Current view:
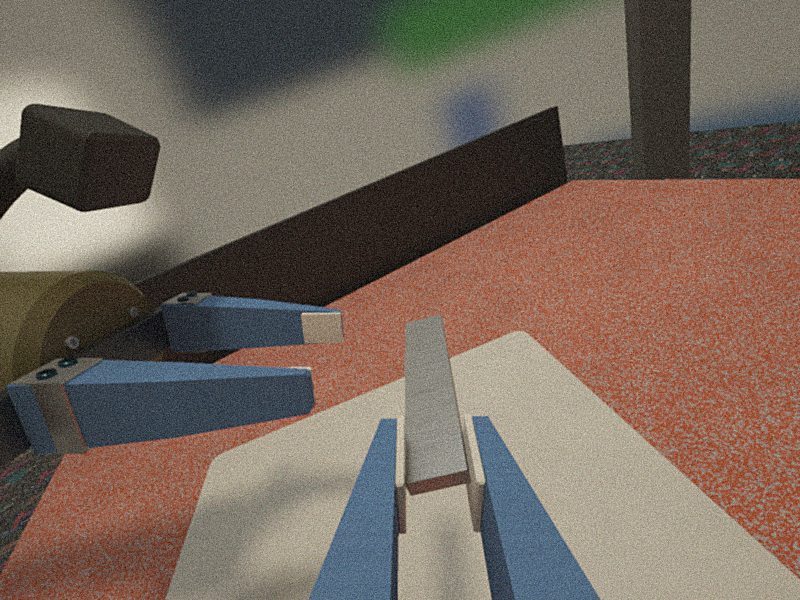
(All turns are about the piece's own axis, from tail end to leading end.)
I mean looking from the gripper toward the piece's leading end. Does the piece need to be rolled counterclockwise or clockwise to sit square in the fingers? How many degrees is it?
16° clockwise
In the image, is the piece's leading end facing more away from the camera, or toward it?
Away
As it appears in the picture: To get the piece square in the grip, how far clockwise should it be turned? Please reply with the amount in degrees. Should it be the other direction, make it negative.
16
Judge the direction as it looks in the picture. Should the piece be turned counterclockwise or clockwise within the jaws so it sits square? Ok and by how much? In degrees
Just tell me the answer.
16° clockwise
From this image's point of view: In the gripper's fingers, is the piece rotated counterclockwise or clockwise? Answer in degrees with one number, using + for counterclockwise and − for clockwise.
16
